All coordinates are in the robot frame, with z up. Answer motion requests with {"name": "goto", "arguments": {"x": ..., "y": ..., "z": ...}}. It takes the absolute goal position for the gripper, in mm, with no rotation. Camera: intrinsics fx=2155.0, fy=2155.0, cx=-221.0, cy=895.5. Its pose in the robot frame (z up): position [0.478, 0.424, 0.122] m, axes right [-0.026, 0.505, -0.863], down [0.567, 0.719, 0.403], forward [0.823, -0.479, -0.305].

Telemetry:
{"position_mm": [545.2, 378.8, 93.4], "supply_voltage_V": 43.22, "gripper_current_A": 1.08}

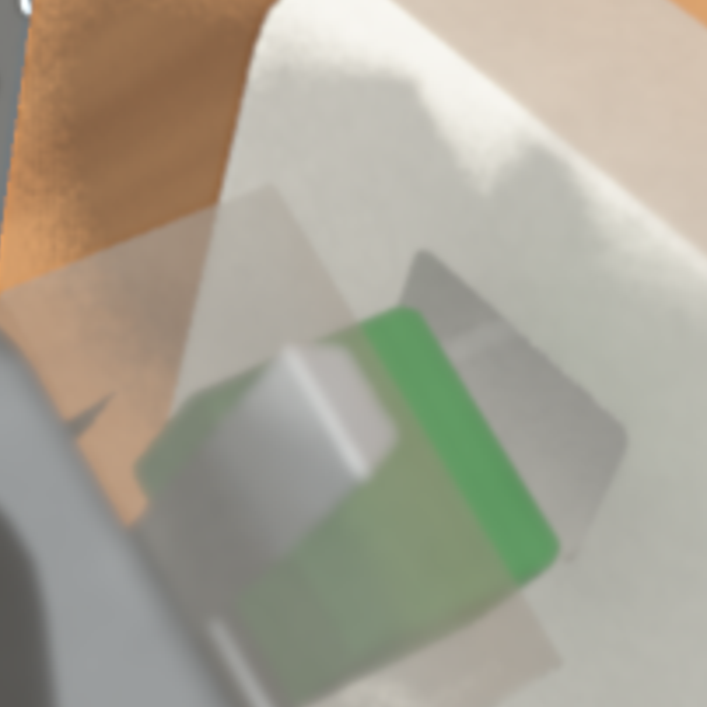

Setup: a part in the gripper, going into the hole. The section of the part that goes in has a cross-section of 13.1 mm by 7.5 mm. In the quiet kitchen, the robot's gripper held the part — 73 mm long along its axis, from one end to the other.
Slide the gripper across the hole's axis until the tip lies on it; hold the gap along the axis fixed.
{"name": "goto", "arguments": {"x": 544.0, "y": 377.9, "z": 93.4}}
